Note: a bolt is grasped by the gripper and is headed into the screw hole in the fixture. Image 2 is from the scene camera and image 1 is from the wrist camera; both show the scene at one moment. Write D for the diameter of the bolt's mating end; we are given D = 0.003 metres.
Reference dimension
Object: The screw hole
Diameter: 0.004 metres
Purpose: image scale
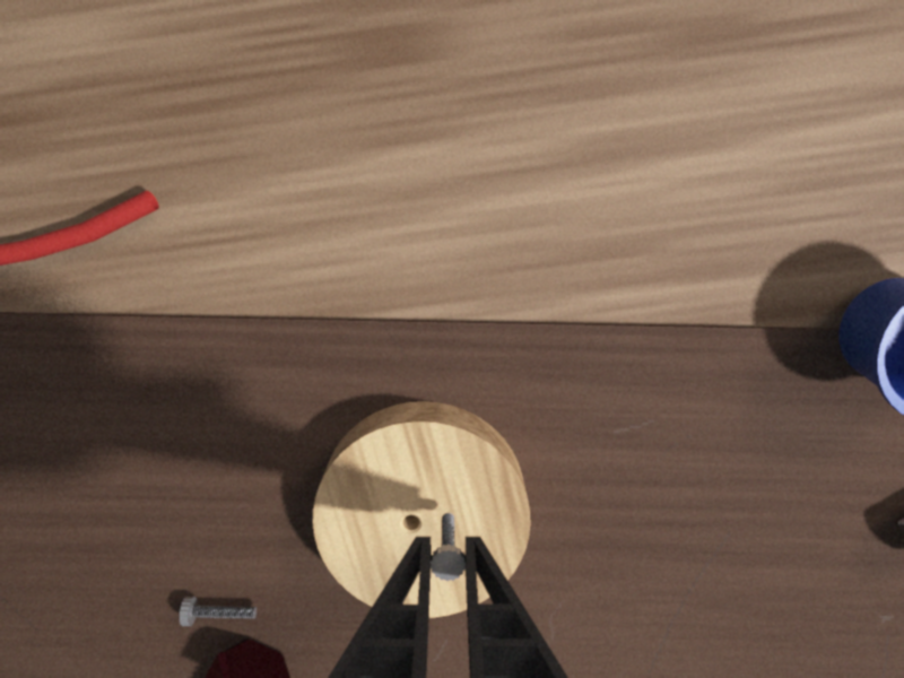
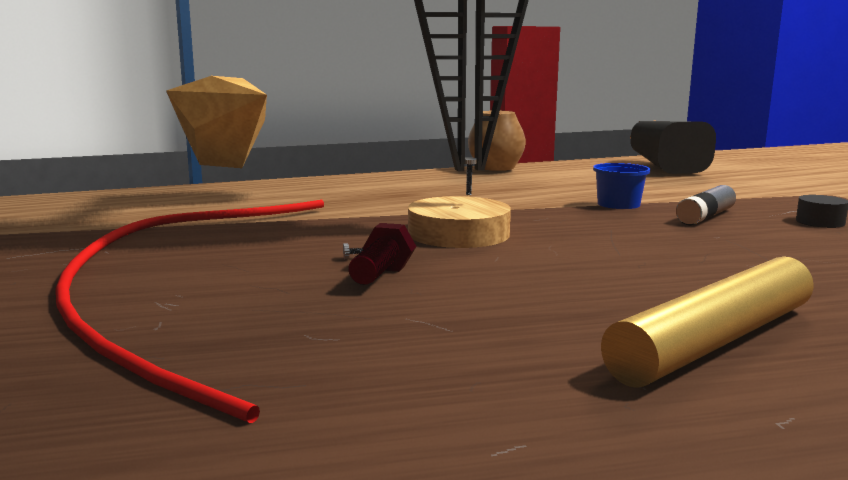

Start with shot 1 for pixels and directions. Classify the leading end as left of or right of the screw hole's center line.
Right
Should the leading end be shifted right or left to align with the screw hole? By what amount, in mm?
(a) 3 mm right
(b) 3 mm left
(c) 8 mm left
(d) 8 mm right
c
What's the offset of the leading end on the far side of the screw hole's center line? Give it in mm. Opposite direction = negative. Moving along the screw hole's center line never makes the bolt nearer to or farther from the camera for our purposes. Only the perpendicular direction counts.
-5
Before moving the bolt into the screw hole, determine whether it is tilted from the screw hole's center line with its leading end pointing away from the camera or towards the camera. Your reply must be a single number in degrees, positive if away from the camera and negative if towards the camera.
-2
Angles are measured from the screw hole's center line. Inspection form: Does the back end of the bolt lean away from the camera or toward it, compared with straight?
The back end leans 2° away from the camera.
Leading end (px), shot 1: [447, 518]
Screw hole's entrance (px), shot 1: [411, 523]
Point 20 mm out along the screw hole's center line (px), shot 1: [406, 572]
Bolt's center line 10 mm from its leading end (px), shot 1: [448, 542]
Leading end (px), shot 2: [468, 194]
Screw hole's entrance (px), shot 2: [454, 207]
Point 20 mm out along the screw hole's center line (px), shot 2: [455, 167]
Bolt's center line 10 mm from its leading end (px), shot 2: [469, 175]
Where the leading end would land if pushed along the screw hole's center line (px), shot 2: [468, 204]
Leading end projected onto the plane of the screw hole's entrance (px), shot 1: [447, 507]
